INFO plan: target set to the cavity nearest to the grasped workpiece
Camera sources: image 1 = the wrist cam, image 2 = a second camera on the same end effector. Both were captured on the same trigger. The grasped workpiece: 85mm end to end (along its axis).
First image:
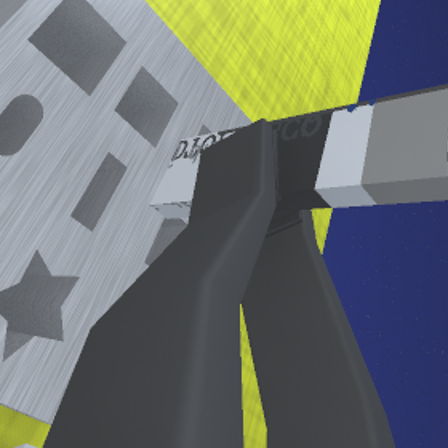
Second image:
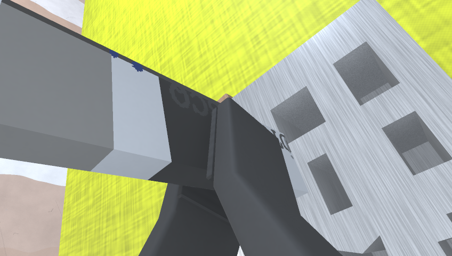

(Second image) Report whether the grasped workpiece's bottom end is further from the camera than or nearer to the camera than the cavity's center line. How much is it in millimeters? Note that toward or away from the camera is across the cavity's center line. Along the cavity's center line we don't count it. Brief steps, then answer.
The second image: tip at (287, 166), cavity at (328, 182)
The first image: tip at (172, 177), cavity at (100, 190)
Let g be the gap along the axis, d the offset away from the second image's camera, and s the offset downward in the second image
s ≈ -0.3 mm
In the second image it looks 14.5 mm out along the axis: 0.36 g + 0.93 d = 14.5
In the first image it looks 21.0 mm out along the axis: 0.57 g - 0.09 d - 0.81 s = 21.0
Solving: g = 36.6 mm, d = 1.4 mm
Answer: Further, 1.4 mm

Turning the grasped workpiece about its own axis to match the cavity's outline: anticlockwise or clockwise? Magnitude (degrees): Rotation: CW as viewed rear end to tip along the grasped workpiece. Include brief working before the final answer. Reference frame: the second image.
Across its tip, its midline runs from (276, 140) to (299, 195)
Matched to the cavity, that would run from (276, 140) to (299, 195)
So it's rolled about 0°
Answer: 0°

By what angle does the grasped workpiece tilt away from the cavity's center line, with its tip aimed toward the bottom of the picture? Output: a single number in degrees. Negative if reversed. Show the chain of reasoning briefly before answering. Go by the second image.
Tip at (287, 166)
50 mm back along its center line: (176, 129)
If it were straight, that would be at (180, 125)
The difference has a component of 5.5 px toward the bottom of the picture
At about 4.44 px/mm, that's 5.5 / 4.44 = 1.2 mm
Its rear end leans asin(1.2 / 50) = 1° that way, so its tip points toward the top of the picture
Answer: -1

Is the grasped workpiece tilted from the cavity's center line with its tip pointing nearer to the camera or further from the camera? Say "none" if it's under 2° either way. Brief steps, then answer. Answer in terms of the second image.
Tip at (287, 166)
50 mm back along its center line: (176, 129)
If it were straight, that would be at (180, 125)
The difference has a component of 2.3 px further from the camera
At about 2.67 px/mm, that's 2.3 / 2.67 = 0.9 mm
Its rear end leans asin(0.9 / 50) = 1° that way, so its tip points nearer to the camera
Answer: none
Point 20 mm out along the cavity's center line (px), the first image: (137, 186)
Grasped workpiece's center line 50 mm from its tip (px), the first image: (310, 158)
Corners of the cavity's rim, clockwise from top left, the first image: (108, 151), (127, 167), (92, 231), (70, 216)
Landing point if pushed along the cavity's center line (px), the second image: (325, 181)
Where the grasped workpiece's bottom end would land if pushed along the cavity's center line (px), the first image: (100, 186)
